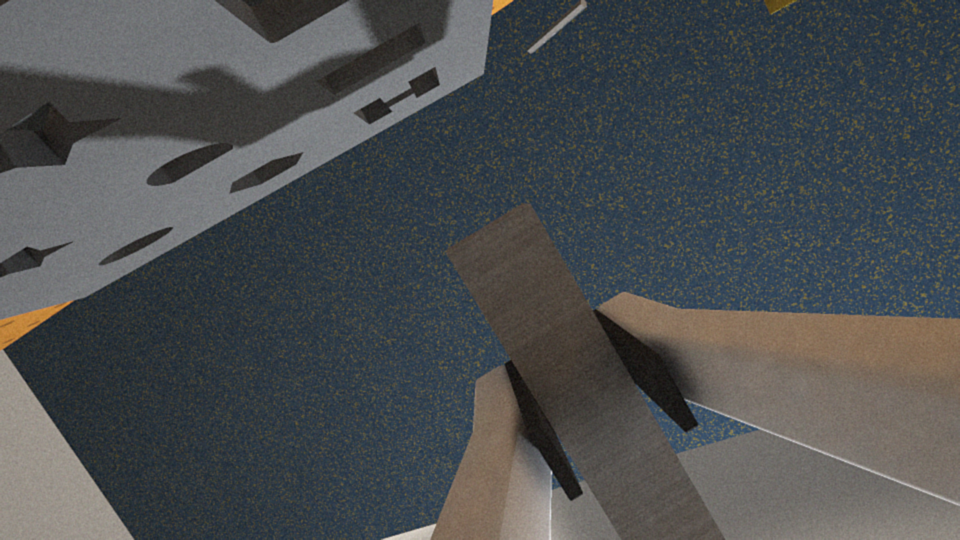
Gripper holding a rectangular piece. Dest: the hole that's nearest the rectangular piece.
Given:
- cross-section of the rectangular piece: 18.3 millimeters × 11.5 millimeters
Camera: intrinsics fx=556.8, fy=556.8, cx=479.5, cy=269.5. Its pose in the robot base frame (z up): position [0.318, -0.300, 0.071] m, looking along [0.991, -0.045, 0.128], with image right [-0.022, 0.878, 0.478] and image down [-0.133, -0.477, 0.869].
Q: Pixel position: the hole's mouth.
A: (373, 61)
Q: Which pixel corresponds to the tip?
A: (486, 227)
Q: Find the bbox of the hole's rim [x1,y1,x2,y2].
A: [315, 22, 425, 94]
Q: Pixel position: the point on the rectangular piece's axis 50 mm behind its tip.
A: (608, 432)
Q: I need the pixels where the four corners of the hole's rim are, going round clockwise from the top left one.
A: (315, 81), (419, 22), (425, 43), (334, 94)
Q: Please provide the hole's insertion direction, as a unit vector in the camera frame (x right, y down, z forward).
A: [-0.48, -0.87, -0.13]
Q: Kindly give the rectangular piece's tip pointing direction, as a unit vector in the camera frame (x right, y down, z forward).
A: [-0.51, -0.85, -0.13]
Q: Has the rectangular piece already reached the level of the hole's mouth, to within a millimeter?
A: no
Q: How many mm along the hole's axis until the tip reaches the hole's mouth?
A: 35 mm
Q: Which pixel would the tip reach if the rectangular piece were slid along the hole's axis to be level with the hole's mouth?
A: (398, 65)
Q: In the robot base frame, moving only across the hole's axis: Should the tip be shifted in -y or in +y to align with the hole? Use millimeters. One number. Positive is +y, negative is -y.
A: -3
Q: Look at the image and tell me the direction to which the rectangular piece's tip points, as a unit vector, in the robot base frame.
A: [0.00, -0.04, -1.00]
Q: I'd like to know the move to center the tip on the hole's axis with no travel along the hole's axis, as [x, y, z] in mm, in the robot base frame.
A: [-10.5, -3.3, 0.0]
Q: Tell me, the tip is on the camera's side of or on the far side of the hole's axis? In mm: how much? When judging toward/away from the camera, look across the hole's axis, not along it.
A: far side, 10 mm
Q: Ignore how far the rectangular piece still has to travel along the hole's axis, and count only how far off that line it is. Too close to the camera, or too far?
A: Too far.
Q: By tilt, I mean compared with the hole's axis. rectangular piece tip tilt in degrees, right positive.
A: -2
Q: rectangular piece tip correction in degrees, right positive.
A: 2
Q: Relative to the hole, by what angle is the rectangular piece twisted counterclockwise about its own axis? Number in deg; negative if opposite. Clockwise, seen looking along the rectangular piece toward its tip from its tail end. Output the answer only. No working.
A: -2
